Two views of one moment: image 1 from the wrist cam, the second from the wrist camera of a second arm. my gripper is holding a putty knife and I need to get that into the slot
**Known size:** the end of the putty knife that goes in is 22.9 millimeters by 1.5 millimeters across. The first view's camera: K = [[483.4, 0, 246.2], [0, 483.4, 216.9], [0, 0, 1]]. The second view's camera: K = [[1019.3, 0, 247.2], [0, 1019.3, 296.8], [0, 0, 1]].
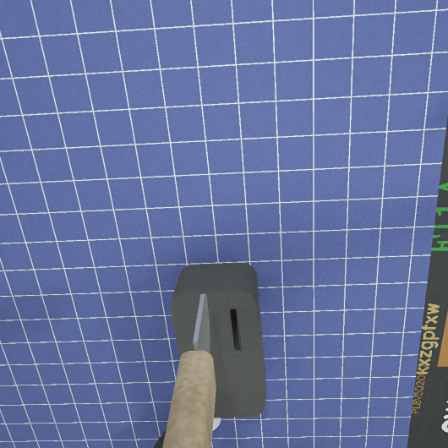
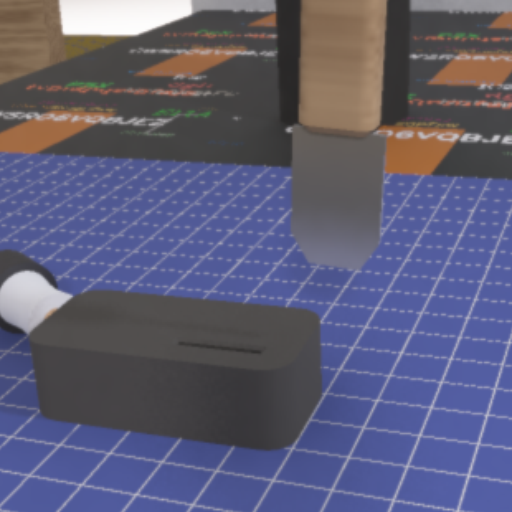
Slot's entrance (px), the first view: [235, 331]
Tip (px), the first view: [207, 308]
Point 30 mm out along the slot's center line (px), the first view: [231, 380]
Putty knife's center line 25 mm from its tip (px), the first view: [201, 349]
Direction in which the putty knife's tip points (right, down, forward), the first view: [0.00, -0.38, 0.92]
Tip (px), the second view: [334, 266]
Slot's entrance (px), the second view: [217, 345]
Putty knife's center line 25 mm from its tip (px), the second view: [337, 172]
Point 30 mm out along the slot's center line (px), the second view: [210, 239]
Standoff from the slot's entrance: 22.6 mm
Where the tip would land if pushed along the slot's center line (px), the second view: [335, 345]
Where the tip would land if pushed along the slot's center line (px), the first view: [212, 276]
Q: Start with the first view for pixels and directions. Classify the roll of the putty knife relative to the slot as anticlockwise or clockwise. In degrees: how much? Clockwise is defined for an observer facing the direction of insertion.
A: Clockwise, 2°
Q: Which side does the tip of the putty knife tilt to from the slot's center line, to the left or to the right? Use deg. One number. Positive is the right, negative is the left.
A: -1
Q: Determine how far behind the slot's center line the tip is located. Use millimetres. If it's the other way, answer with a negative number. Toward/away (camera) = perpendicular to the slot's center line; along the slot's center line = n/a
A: -28.6
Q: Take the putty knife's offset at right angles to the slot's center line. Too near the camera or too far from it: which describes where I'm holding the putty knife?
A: Too near the camera.
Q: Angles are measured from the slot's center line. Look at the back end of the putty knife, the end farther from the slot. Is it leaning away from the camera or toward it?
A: Toward it
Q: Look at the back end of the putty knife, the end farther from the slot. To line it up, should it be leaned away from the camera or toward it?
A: Away
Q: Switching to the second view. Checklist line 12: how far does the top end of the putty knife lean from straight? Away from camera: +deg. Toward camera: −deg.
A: -3°
